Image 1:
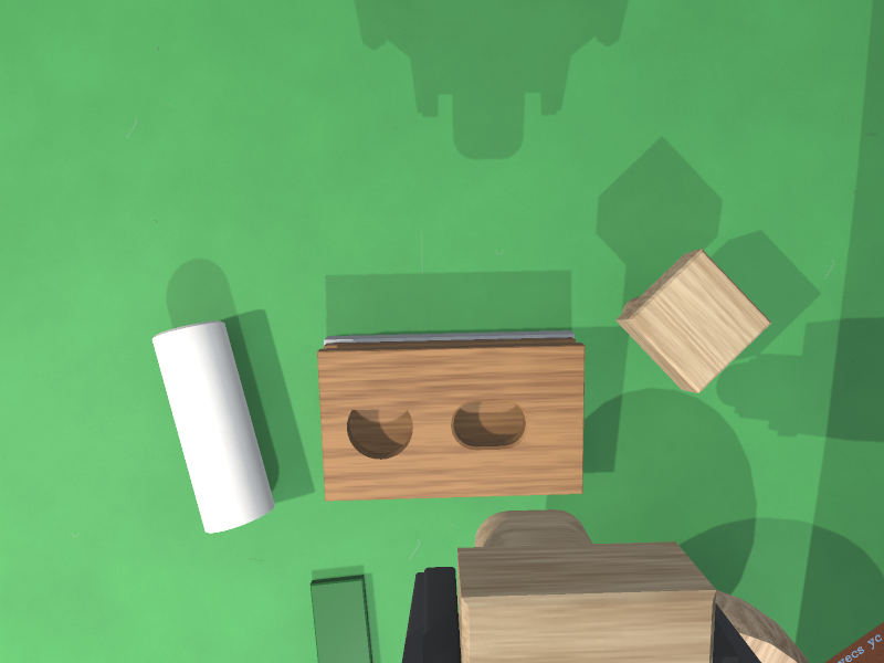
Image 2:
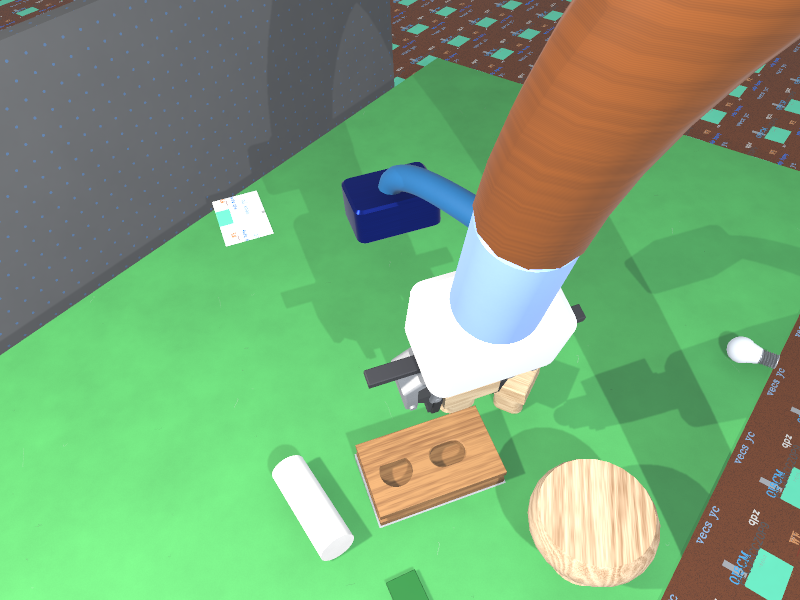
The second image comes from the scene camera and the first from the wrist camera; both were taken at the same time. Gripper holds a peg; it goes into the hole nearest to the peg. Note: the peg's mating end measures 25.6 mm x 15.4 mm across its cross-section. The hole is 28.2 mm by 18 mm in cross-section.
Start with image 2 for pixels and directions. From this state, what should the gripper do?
It's lined up and straight, so guide it straight in.
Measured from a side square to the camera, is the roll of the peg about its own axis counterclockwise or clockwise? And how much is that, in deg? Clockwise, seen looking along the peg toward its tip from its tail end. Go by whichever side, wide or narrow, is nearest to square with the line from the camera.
counterclockwise, 31°
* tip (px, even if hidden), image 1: (530, 540)
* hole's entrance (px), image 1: (490, 424)
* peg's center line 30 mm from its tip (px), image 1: (560, 630)
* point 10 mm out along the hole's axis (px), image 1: (492, 433)
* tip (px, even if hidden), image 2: (456, 400)
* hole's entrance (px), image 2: (447, 452)
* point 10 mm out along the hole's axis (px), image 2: (448, 447)
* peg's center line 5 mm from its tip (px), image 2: (456, 397)
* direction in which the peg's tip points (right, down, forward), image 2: [0.00, 0.59, 0.81]
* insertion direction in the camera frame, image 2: [-0.01, 0.59, 0.81]
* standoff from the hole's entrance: 85.8 mm
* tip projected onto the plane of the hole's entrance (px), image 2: (447, 452)
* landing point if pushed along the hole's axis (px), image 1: (490, 424)
